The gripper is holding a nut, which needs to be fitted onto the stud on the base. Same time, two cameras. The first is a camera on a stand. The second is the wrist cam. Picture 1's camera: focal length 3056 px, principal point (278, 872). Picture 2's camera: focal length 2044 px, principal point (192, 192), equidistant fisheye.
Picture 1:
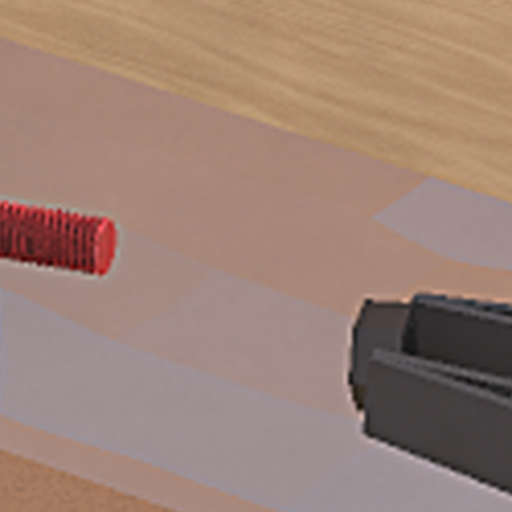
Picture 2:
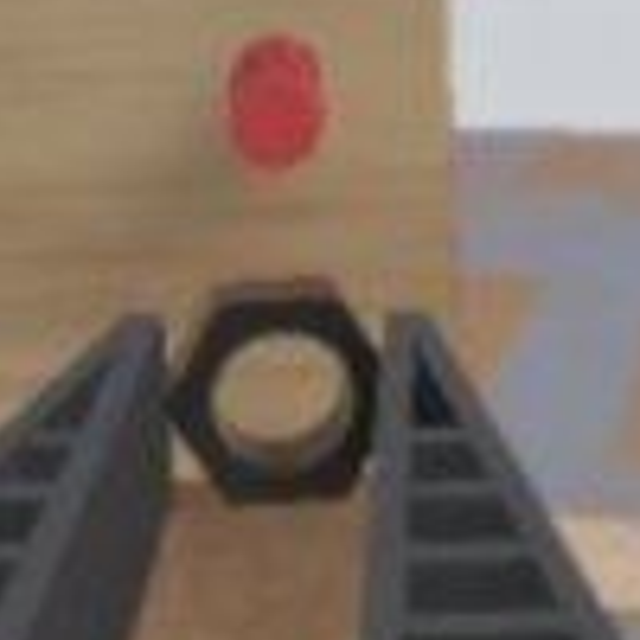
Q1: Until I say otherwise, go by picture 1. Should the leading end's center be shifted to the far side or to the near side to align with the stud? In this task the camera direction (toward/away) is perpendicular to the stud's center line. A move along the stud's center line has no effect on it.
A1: near side

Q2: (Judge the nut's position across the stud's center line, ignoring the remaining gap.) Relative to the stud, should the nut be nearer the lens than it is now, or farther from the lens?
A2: Nearer

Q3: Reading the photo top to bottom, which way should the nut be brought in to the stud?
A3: Toward the top

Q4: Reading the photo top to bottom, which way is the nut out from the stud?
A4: Toward the bottom
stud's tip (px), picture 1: (107, 247)
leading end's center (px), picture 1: (359, 355)
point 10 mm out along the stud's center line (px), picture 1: (176, 259)
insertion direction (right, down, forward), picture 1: [-0.95, -0.20, 0.23]
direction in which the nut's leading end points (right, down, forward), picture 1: [-0.97, -0.11, 0.20]
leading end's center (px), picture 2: (274, 375)
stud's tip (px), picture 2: (275, 122)
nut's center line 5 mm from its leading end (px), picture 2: (281, 395)
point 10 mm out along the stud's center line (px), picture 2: (274, 146)
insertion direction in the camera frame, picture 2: [0.04, -0.21, 0.98]
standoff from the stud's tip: 36 mm
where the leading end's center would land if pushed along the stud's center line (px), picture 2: (276, 240)
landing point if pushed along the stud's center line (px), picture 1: (108, 311)
